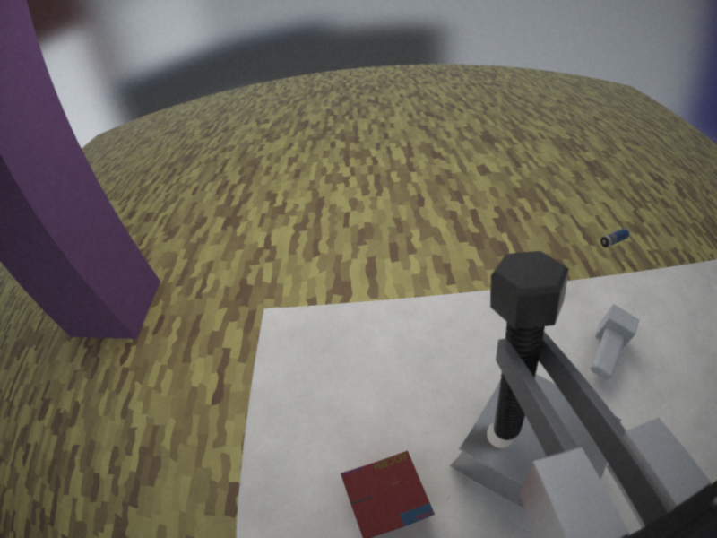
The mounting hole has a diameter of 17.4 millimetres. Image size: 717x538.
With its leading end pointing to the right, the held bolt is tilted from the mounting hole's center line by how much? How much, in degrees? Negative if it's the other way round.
+7
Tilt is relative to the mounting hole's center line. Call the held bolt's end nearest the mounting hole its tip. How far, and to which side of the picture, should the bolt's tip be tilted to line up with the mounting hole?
7° to the left
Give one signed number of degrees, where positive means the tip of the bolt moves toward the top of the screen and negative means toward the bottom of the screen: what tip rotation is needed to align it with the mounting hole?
15
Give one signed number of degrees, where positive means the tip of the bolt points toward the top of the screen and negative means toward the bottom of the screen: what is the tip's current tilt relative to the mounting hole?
-15
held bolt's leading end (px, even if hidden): [507, 428]
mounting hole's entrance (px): [501, 433]
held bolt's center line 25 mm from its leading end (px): [512, 403]
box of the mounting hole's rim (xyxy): [487, 419, 515, 447]
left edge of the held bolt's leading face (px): [494, 431]
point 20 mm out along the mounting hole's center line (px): [511, 423]
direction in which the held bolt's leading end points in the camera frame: [0.22, 0.84, 0.50]
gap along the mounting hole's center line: 11 mm
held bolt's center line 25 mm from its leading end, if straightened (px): [521, 414]
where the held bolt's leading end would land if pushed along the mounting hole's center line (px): [501, 433]
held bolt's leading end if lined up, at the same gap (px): [506, 428]
